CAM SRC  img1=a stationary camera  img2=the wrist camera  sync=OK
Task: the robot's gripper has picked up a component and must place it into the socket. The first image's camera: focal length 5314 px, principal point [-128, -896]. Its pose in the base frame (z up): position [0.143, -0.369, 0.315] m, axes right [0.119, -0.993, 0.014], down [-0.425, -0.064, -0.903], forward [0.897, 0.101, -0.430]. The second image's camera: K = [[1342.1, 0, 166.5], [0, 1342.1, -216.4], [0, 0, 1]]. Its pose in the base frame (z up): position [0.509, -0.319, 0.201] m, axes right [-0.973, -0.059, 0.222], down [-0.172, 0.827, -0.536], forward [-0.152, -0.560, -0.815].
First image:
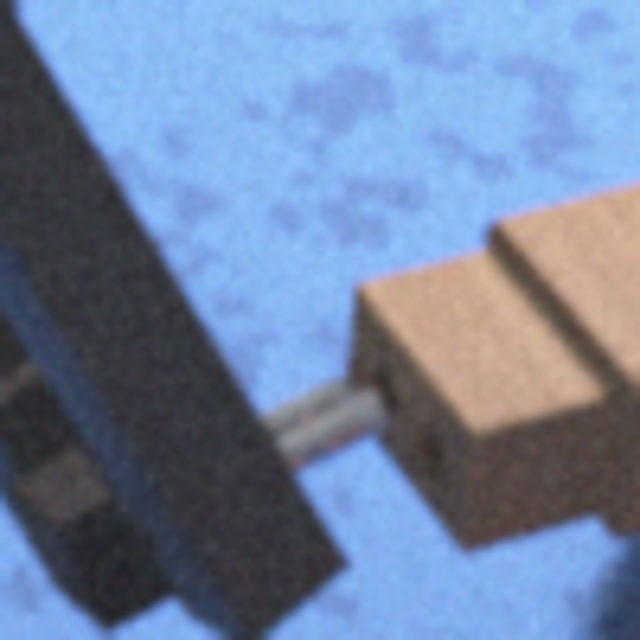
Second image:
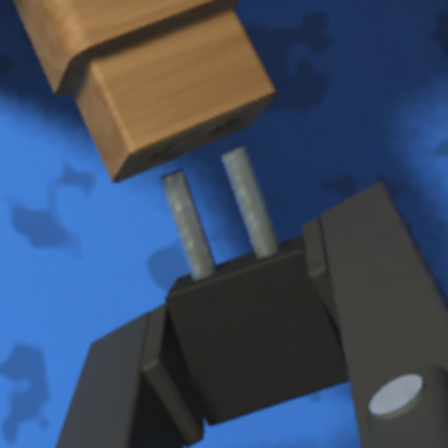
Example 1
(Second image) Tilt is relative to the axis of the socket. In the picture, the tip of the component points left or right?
right

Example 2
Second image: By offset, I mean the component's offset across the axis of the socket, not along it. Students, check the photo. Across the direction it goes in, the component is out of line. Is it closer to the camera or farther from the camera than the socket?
Closer

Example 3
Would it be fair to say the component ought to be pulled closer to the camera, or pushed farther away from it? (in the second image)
pushed

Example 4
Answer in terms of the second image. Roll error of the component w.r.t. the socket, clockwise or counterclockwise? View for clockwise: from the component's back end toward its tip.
Counterclockwise

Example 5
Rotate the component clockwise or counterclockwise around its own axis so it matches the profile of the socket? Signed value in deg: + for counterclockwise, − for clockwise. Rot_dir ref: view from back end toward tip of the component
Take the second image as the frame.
-30

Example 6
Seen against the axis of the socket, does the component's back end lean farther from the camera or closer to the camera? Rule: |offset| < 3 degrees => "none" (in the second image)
Farther
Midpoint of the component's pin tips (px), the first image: [364, 400]
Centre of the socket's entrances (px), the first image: [405, 418]
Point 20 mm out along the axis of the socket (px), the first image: [173, 482]
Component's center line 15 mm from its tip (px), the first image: [192, 488]
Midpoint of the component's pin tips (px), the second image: [202, 162]
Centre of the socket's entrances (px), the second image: [195, 139]
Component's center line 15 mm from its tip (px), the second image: [245, 288]
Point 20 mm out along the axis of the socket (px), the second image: [272, 298]
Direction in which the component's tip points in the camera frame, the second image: [-0.34, -0.93, 0.17]
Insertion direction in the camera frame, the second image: [-0.43, -0.80, 0.41]
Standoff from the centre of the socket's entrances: 3 mm
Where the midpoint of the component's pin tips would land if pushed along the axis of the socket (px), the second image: [190, 138]
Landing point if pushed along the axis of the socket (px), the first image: [400, 391]

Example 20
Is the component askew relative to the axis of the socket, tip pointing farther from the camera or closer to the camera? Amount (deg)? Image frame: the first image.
12 degrees closer

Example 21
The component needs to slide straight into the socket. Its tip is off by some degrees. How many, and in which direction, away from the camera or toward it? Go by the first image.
12 degrees, toward the camera.
